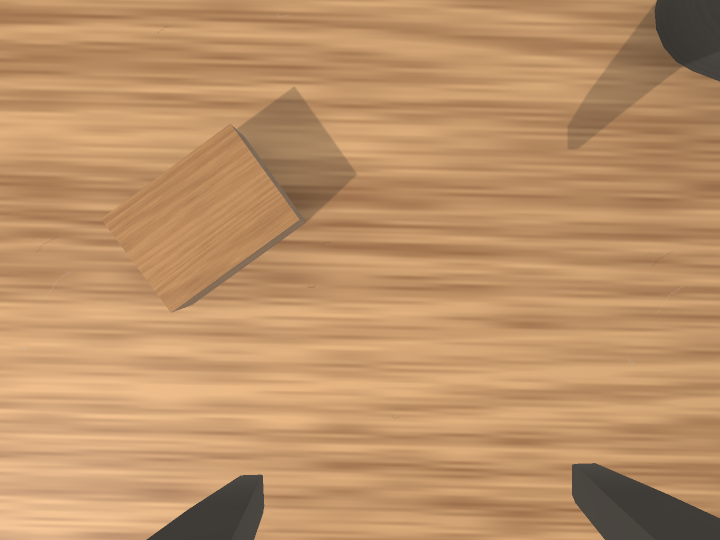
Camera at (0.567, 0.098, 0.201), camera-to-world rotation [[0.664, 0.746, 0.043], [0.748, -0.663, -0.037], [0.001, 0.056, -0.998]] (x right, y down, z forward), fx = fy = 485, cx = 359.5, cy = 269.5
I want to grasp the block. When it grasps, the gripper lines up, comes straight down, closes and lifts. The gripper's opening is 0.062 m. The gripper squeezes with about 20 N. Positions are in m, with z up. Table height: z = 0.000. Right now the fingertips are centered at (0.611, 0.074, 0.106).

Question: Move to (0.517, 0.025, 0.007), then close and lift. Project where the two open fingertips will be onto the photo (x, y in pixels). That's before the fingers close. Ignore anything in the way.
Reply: (62, 271) and (218, 266)

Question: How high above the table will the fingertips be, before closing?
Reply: 0.007 m

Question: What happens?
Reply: A finger hits the block on the way in.
